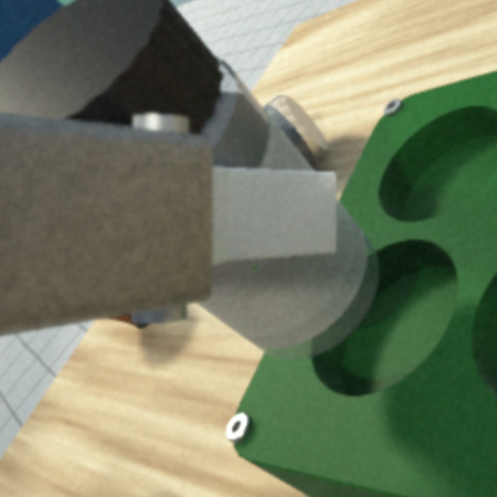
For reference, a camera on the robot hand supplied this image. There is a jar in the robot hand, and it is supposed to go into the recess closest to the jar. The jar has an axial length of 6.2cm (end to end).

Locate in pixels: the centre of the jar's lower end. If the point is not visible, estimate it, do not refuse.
[314, 291]

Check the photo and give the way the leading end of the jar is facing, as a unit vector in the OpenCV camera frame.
[0.38, 0.57, 0.73]

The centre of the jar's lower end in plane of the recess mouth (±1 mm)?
No

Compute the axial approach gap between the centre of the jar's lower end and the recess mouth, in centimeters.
1.63

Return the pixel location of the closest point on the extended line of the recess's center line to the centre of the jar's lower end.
[331, 267]

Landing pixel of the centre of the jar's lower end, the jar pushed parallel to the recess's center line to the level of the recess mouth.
[365, 335]

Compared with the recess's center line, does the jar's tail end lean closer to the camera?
Yes

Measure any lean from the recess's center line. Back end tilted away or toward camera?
toward
